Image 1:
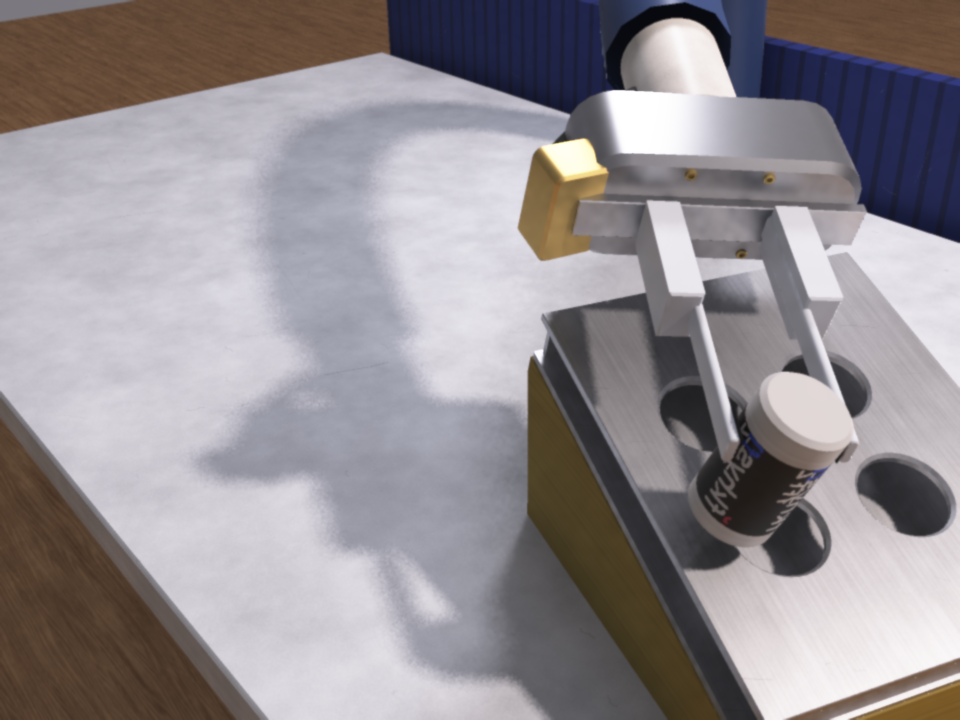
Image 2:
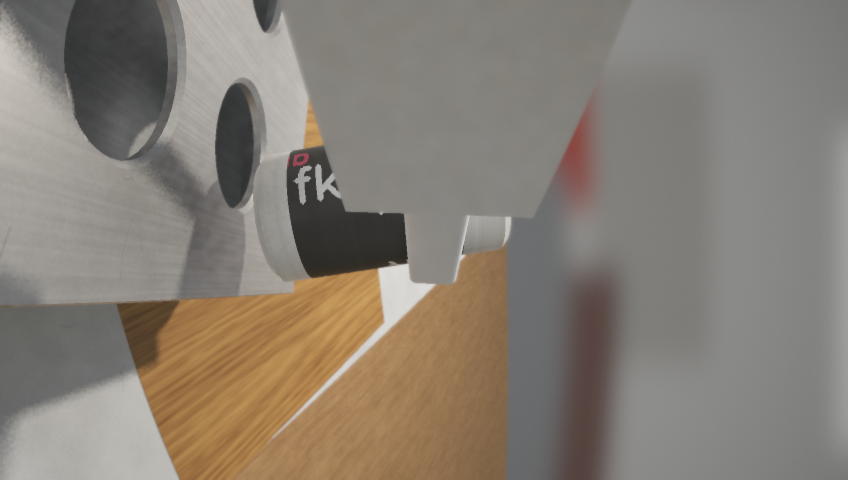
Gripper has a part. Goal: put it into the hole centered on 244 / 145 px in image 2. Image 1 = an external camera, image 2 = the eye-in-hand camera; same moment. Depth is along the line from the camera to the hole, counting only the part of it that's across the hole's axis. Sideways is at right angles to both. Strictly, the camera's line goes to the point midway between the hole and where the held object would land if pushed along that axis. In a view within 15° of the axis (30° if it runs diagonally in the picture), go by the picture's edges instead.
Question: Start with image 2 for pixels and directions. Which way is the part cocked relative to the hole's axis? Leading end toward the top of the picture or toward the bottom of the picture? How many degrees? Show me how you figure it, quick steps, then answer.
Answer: Leading end at (271, 219)
10 mm back along its center line: (305, 214)
If it were straight, that would be at (305, 220)
The difference has a component of 6.6 px toward the top of the picture
At about 3.6 px/mm, that's 6.6 / 3.6 = 1.8 mm
Its rear end leans asin(1.8 / 10) = 10° that way, so its leading end points toward the bottom of the picture
Answer: 10° down

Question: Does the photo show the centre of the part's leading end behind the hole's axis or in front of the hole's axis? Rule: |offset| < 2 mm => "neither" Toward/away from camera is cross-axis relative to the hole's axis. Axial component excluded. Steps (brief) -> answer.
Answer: Image 2: leading end at (271, 219), hole at (244, 145)
Image 1: leading end at (728, 511), hole at (778, 530)
Let g be the gap along the axis, d the offset away from image 2's camera, and s the offset downward in image 2
s ≈ 21.7 mm
In image 2 it looks 7.7 mm out along the axis: 0.93 g + 0.38 d - 0.03 s = 7.7
In image 1 it looks -19.7 mm across the axis (right is positive): 0.91 d - 0.41 s = -19.7
Solving: g = 13.8 mm, d = -11.9 mm
Answer: In front

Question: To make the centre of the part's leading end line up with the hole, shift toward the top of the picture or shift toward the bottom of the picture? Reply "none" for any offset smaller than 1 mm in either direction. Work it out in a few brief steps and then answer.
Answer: Leading end at (271, 219), hole at (244, 145)
Gap along the axis ≈ 13.9 mm
Pushed straight in, it lands at (227, 218)
Its miss has a component of 72.6 px toward the bottom of the picture
Scale that way ≈ 3.35 px/mm
Offset = 72.6 / 3.35 = 21.7 mm
Answer: Up

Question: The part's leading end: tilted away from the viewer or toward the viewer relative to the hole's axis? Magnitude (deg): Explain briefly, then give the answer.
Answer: Leading end at (271, 219)
10 mm back along its center line: (305, 214)
If it were straight, that would be at (305, 220)
The difference has a component of 0.6 px away from the viewer
At about 0.94 px/mm, that's 0.6 / 0.94 = 0.6 mm
Its rear end leans asin(0.6 / 10) = 3° that way, so its leading end points toward the viewer
Answer: 3° toward
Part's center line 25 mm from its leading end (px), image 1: (758, 472)
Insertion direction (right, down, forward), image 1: [-0.10, 0.66, 0.74]
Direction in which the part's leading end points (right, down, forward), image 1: [-0.29, 0.67, 0.69]
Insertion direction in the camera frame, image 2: [-1.00, -0.04, 0.00]
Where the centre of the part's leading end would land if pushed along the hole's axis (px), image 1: (719, 530)
